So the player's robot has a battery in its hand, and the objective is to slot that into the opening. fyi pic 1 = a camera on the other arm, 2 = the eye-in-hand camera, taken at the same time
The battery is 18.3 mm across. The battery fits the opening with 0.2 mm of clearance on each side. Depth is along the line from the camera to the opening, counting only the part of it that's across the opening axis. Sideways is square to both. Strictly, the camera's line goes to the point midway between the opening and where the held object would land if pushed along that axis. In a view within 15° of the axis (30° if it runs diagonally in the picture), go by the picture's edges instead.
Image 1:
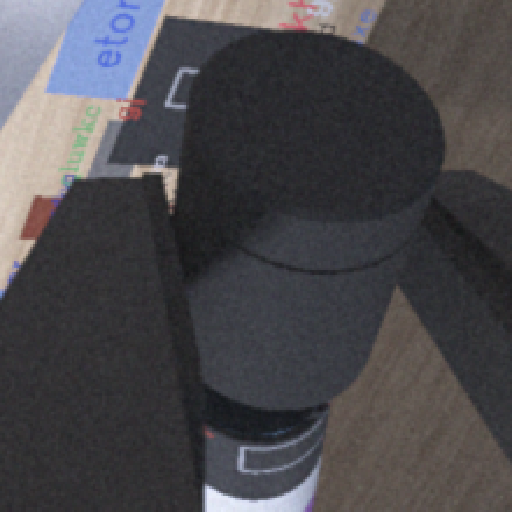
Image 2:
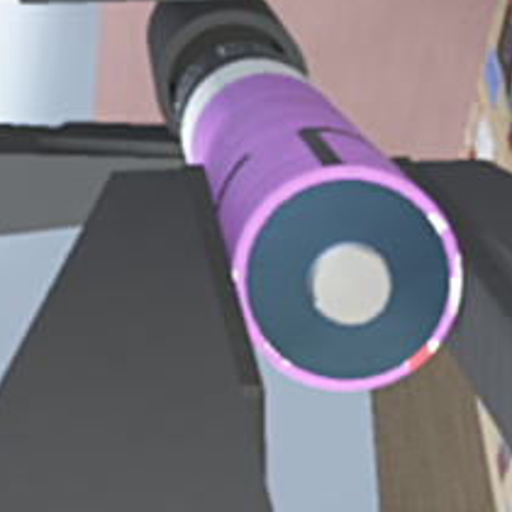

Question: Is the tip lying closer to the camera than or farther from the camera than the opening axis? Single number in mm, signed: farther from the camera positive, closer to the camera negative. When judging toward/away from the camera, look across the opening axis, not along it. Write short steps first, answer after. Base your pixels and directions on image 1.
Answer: Image 1: tip at [252, 362], opening at [266, 307]
Image 2: tip at [241, 108], opening at [232, 85]
Let g be the gap along the axis, d the offset away from image 1's camera, and s the offset to the right in image 1
s ≈ 0.0 mm
In image 1 it looks 6.1 mm out along the axis: 0.56 g - 0.83 d = 6.1
In image 2 it looks 0.0 mm across the axis (right is positive): 1.0 d - 0.08 s = 0.0
Solving: g = 10.9 mm, d = 0.0 mm
Final answer: 0.0

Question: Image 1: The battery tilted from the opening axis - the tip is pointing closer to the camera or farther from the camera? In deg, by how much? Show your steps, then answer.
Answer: Tip at [252, 362]
30 mm back along its center line: [242, 481]
If it were straight, that would be at [221, 484]
The difference has a component of 10.1 px farther from the camera
At about 7.53 px/mm, that's 10.1 / 7.53 = 1.3 mm
Its tail end leans asin(1.3 / 30) = 2° that way, so its tip points closer to the camera
Final answer: 2° closer

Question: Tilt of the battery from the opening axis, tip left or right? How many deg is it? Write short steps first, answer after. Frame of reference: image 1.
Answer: Tip at [252, 362]
30 mm back along its center line: [242, 481]
If it were straight, that would be at [221, 484]
The difference has a component of 19.8 px right
At about 7.97 px/mm, that's 19.8 / 7.97 = 2.5 mm
Its tail end leans asin(2.5 / 30) = 5° that way, so its tip points left
Final answer: 5° left
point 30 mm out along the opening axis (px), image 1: [231, 444]
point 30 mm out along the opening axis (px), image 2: [261, 156]
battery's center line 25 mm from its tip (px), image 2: [270, 154]
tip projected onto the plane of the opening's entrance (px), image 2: [232, 85]
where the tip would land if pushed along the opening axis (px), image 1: [266, 307]
